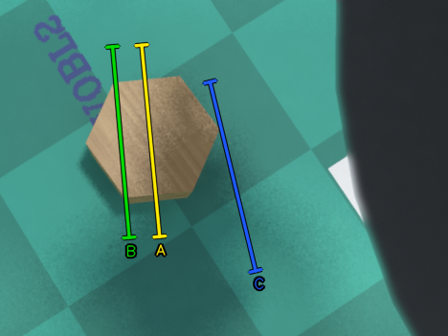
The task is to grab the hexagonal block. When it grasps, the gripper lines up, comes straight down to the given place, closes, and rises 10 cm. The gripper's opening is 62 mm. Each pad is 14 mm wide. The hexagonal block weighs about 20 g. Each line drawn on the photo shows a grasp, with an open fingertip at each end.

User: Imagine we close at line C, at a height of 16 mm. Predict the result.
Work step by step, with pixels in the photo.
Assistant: Open fingertips: (210, 81) and (255, 270)
Way in: clear.
The fingers overlap it by 15 mm from their tips.
They only catch its edge, so the first finger pushes it aside.
Answer: A finger catches its edge, and pushes it aside.
